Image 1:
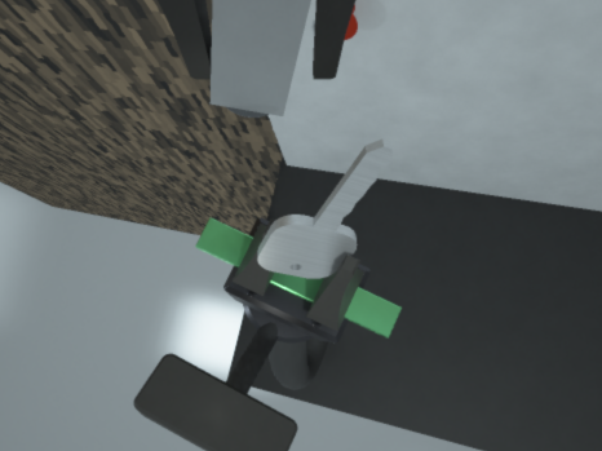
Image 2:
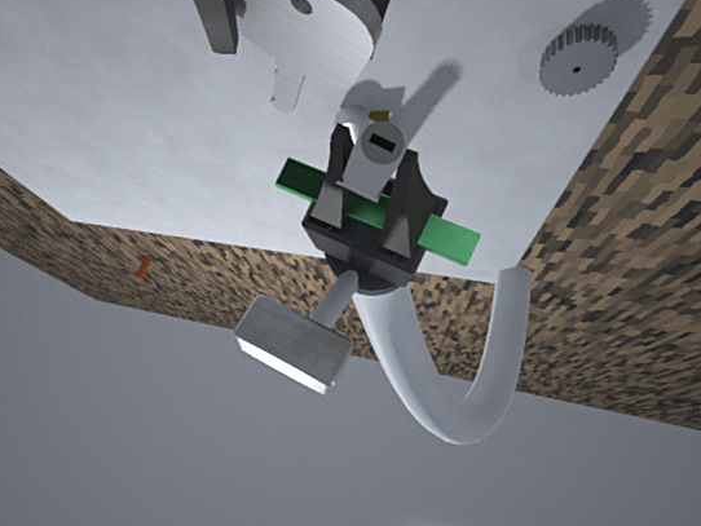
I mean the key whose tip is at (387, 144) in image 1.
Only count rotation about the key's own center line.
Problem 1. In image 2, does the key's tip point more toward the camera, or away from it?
Away

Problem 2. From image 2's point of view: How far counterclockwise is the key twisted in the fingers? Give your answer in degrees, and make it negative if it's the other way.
-23

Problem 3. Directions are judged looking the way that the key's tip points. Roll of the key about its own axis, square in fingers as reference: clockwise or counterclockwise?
Clockwise

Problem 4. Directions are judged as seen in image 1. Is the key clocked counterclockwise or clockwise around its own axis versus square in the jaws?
Counterclockwise

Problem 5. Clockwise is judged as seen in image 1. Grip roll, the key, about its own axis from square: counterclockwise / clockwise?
Counterclockwise
